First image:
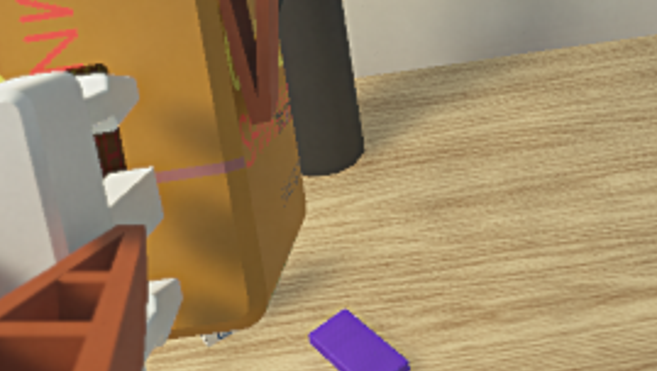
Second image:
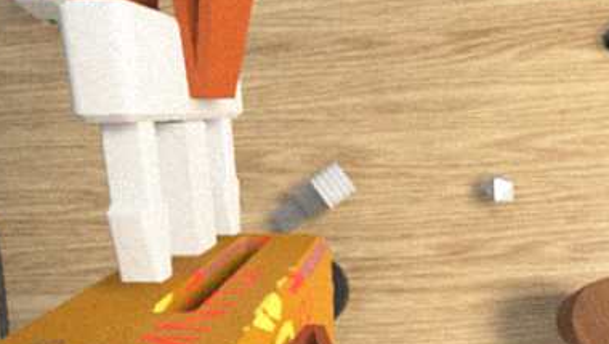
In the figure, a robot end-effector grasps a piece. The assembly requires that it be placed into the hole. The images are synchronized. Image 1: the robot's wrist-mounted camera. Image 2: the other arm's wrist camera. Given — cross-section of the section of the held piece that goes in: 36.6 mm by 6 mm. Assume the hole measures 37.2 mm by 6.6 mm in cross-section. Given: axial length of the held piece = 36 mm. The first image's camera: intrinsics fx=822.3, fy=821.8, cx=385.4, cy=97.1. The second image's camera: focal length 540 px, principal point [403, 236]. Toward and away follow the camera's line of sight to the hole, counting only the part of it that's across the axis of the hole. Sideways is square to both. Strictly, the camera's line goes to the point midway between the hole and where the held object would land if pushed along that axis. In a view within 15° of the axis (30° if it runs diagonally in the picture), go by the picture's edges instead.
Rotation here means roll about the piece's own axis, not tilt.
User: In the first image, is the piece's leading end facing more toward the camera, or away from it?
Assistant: Away

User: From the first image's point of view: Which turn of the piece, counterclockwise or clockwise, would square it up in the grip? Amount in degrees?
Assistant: 10° clockwise

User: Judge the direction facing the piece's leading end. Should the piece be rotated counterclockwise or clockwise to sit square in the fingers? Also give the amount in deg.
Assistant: 10° counterclockwise
